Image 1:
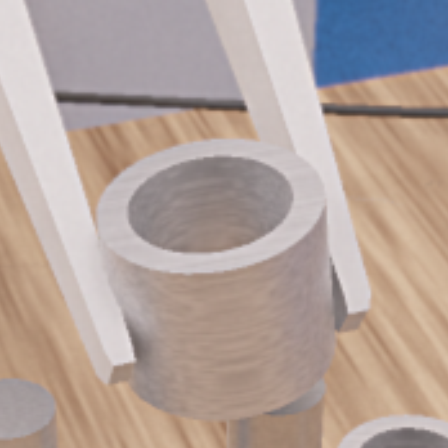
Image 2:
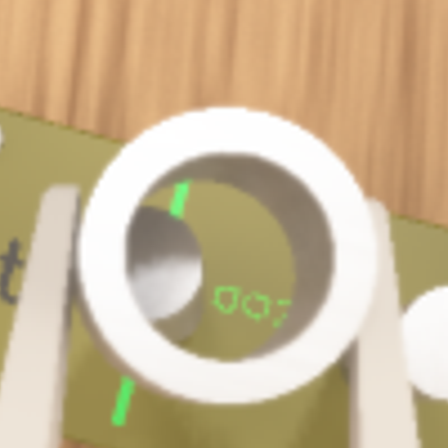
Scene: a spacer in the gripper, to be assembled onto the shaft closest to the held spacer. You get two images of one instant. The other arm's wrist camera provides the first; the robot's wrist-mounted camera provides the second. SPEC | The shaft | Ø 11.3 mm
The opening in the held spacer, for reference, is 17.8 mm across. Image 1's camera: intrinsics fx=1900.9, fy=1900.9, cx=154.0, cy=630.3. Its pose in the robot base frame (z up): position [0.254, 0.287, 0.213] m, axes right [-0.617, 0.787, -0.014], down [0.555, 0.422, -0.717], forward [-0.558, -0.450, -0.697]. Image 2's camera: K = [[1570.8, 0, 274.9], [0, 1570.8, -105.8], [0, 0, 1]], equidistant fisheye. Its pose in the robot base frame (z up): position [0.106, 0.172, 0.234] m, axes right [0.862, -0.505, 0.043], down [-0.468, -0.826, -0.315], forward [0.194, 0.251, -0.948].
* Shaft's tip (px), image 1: [276, 385]
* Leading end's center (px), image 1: [228, 351]
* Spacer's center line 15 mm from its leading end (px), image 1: [214, 242]
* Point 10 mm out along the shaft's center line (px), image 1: [279, 313]
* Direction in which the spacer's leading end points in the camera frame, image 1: [0.13, 0.68, 0.72]
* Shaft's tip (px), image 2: [145, 263]
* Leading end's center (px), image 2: [201, 273]
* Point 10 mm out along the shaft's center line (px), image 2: [140, 254]
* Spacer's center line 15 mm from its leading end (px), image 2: [222, 260]
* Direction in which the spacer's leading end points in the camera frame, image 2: [-0.16, 0.31, 0.94]
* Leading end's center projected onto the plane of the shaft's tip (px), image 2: [202, 278]
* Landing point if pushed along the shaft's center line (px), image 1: [227, 390]

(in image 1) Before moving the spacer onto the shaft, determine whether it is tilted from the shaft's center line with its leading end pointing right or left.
Right

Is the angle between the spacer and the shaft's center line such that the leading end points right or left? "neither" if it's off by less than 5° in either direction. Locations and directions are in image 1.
Right
